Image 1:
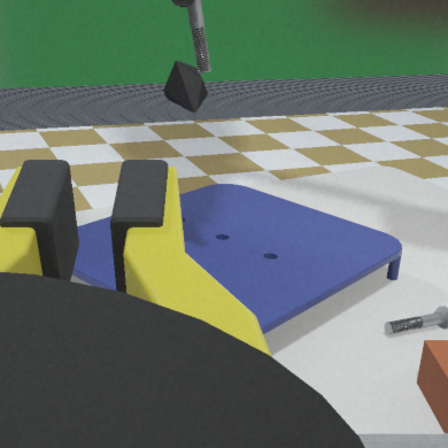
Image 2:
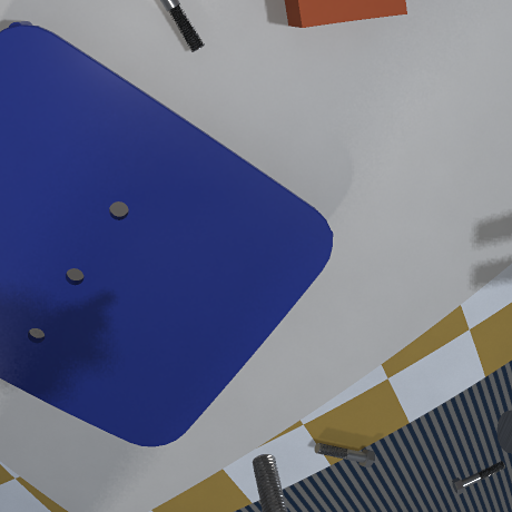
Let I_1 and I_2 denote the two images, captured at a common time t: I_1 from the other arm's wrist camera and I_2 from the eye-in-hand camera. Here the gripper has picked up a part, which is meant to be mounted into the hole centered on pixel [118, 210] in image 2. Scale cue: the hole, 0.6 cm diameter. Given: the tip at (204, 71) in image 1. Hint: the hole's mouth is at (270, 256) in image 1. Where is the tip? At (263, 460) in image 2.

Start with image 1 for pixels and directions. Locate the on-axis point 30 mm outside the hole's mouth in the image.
(276, 188)
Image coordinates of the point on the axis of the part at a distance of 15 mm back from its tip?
(197, 27)
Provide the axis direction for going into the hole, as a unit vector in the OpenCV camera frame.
[-0.05, 0.93, 0.37]
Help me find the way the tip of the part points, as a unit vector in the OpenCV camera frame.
[0.15, 0.92, 0.36]
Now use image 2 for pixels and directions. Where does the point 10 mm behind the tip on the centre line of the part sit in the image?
(272, 499)
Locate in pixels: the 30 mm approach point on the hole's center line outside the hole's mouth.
(114, 250)
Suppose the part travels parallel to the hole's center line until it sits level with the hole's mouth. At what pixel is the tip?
(217, 287)
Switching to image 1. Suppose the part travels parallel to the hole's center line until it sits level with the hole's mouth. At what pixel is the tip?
(194, 282)
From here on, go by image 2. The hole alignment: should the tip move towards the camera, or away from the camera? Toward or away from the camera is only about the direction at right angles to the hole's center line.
towards
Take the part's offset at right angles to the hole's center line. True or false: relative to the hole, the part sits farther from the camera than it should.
True
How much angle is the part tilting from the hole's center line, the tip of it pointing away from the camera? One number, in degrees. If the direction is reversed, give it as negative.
-11.5
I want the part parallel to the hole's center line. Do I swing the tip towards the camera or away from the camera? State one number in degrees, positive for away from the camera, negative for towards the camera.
11.5
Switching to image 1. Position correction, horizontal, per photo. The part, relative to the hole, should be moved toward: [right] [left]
Right
